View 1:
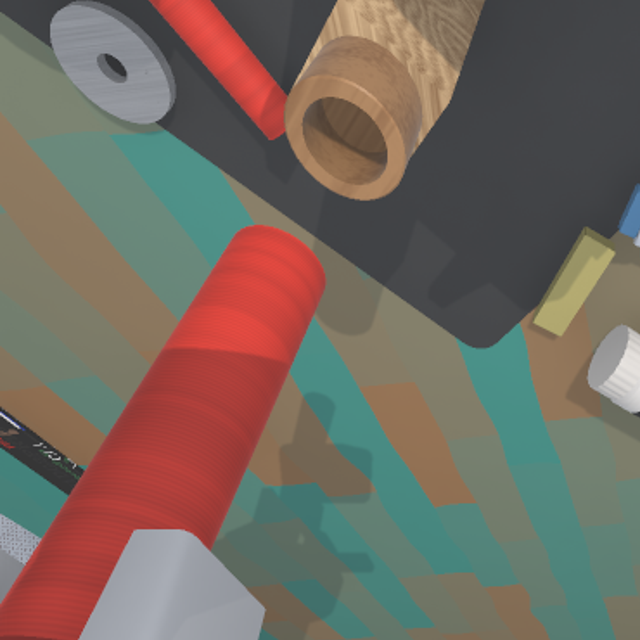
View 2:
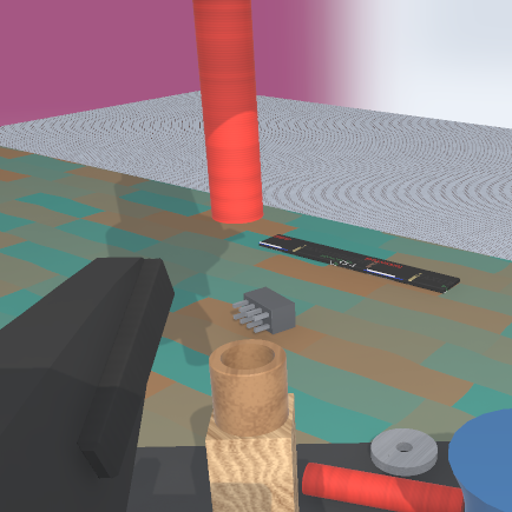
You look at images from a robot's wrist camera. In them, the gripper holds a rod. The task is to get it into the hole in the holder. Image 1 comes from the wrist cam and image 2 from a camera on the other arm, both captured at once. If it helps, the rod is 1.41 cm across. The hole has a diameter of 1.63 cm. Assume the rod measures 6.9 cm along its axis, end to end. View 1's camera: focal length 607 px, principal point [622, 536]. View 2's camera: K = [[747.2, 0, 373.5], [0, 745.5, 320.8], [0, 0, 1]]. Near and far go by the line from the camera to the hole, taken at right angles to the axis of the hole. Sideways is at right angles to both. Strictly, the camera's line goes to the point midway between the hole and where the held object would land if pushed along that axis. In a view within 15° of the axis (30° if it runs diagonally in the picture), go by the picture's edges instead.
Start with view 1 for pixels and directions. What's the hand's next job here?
It's lined up and straight, so slide it straight in.
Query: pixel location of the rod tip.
[279, 267]
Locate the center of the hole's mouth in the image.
[345, 143]
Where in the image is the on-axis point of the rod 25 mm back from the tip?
[225, 370]
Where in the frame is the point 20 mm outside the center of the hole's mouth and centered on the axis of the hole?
[319, 192]
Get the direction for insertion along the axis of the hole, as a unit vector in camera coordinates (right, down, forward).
[-0.02, -0.82, 0.57]
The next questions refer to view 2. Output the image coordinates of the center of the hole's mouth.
[247, 356]
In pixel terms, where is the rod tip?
[237, 215]
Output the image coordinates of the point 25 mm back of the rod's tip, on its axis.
[231, 124]
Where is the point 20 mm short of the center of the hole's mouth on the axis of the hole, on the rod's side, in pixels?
[243, 296]
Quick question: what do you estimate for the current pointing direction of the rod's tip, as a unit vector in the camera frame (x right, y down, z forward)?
[-0.01, 0.90, 0.44]
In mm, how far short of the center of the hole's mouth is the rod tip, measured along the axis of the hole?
44.4 mm
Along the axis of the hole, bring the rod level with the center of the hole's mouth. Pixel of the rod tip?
[247, 356]
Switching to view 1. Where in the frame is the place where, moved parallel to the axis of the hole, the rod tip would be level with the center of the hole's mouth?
[345, 143]
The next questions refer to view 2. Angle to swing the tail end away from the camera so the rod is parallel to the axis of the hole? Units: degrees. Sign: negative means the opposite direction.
0
